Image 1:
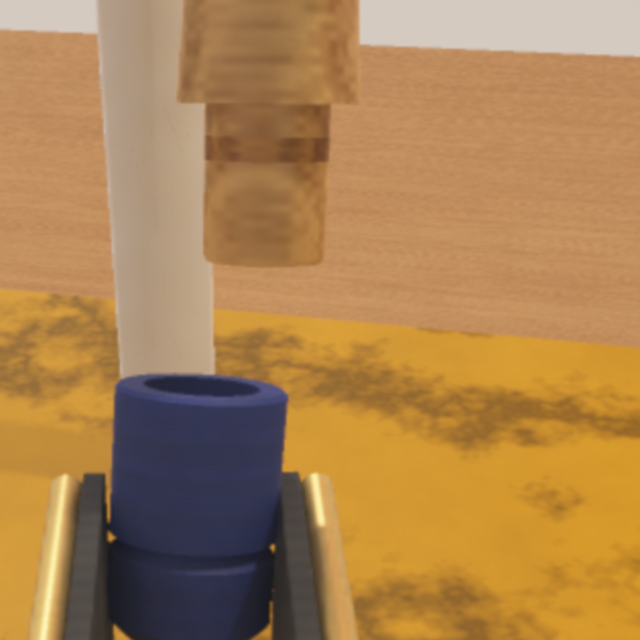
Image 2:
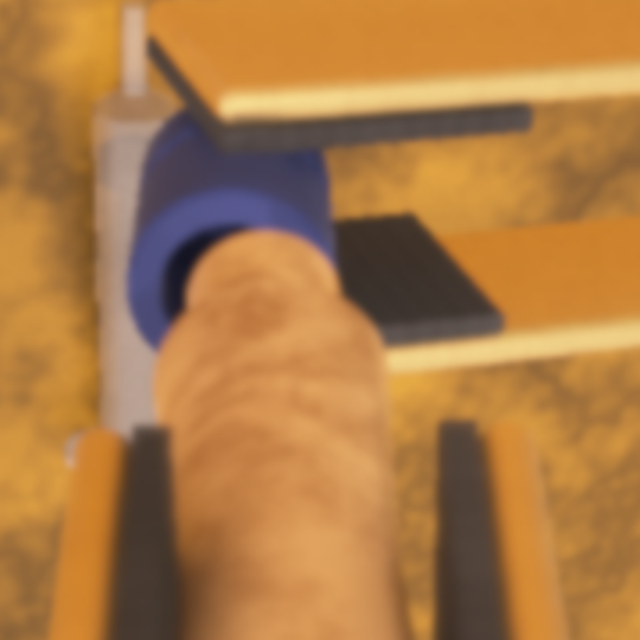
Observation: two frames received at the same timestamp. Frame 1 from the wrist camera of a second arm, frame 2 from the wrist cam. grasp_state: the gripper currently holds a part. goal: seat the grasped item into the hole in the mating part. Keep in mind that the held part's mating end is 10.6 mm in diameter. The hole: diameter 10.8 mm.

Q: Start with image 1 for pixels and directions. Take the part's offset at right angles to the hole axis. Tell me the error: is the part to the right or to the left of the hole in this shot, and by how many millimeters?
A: To the right, 4.8 millimeters
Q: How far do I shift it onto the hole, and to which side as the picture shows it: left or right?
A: 4.8 mm to the left
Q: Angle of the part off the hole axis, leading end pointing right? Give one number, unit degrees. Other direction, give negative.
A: 3
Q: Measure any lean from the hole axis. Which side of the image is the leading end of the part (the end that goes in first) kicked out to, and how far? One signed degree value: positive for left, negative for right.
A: -3°
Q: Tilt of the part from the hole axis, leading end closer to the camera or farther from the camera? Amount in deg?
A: 3° farther
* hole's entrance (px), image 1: [201, 386]
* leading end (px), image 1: [263, 260]
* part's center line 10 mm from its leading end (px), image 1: [266, 140]
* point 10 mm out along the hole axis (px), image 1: [208, 274]
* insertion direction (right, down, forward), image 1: [-0.06, 0.95, 0.30]
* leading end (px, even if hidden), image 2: [263, 297]
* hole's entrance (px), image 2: [231, 291]
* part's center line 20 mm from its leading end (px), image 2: [276, 440]
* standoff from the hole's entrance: 11.7 mm
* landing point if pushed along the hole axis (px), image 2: [264, 235]
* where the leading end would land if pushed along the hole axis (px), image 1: [253, 393]
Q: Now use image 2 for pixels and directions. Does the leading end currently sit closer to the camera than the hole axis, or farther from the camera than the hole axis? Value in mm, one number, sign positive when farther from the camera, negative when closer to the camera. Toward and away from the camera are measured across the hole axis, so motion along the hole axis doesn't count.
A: -4.6
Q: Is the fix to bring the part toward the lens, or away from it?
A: Away from the lens, 4.6 mm.
